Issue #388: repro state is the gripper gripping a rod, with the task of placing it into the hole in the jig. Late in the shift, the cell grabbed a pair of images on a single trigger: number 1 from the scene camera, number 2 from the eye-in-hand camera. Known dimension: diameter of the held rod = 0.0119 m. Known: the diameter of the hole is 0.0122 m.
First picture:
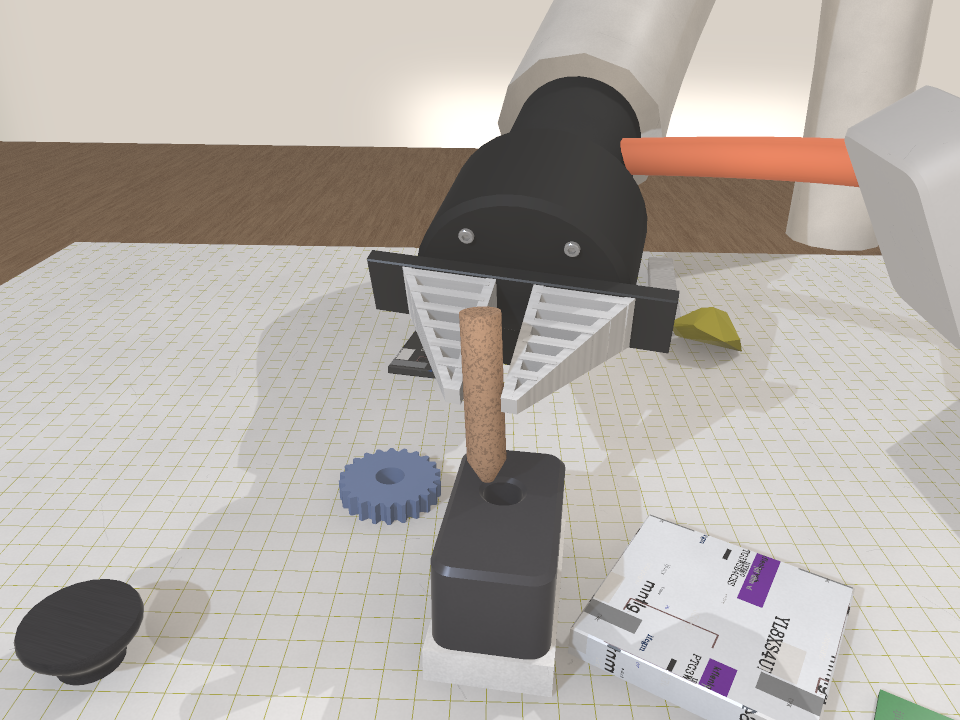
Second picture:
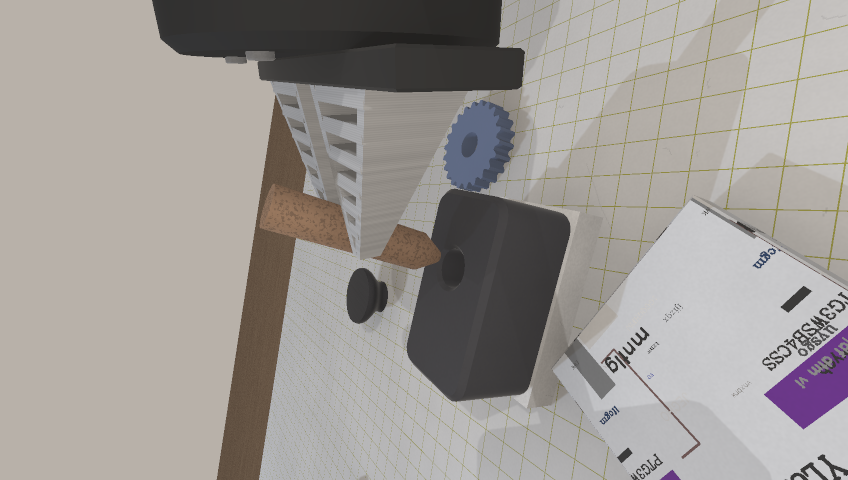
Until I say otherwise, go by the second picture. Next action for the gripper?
Tilt the rod's tail end 8 degrees toward the bottom of the picture and 3 degrees nearer to the camera, pivoting on its tip. Move the rod 3 mm toward the bottom of the picture and 5 mm nearer to the camera. Then push it straight in.
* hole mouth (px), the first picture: [503, 490]
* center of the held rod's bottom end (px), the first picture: [487, 479]
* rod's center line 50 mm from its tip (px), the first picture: [480, 321]
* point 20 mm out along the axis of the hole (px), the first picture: [504, 434]
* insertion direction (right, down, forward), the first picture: [-0.01, 0.90, 0.44]
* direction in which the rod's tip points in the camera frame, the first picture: [0.04, 0.95, 0.31]
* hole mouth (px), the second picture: [449, 267]
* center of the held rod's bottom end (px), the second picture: [437, 256]
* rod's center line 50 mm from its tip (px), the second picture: [278, 209]
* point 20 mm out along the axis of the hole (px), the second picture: [393, 261]
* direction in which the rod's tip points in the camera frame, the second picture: [0.84, 0.26, 0.48]
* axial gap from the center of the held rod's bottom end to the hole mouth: 2 mm
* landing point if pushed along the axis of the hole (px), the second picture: [442, 257]
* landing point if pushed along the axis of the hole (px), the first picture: [487, 485]
